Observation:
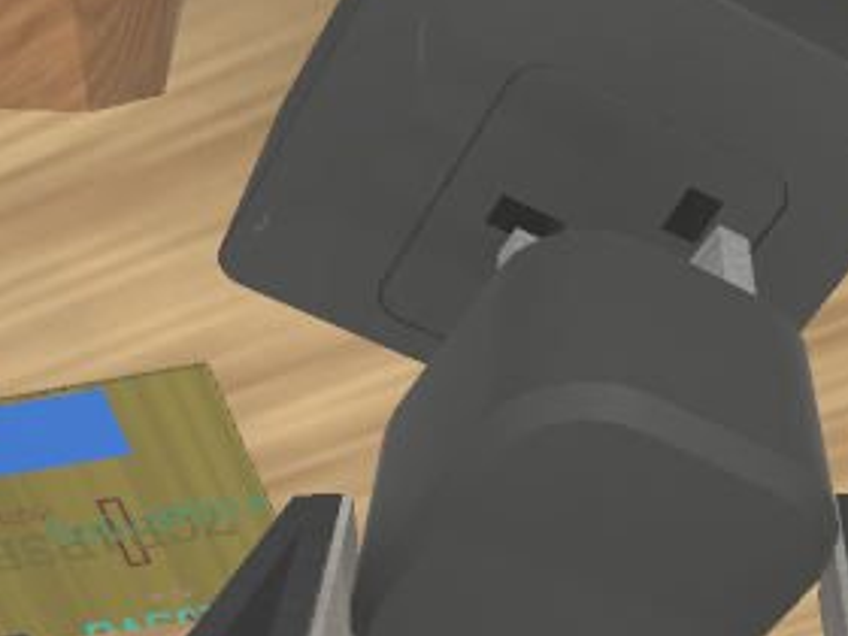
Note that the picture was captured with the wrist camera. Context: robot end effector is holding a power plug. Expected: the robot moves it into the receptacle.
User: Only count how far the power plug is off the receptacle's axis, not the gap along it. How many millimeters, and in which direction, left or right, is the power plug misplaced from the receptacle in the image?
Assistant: 2 mm, right

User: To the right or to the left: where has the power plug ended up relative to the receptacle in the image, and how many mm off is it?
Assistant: To the right, 2 mm

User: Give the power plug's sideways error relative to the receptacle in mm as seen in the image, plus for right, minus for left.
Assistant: +2 mm

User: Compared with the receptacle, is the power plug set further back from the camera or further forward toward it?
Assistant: Further forward

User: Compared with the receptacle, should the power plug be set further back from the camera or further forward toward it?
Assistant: Further back

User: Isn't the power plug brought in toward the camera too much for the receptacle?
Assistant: Yes

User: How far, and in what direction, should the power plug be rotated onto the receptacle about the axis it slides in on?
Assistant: 2 degrees counterclockwise

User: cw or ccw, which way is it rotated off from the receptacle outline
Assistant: cw

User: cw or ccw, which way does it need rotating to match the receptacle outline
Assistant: ccw
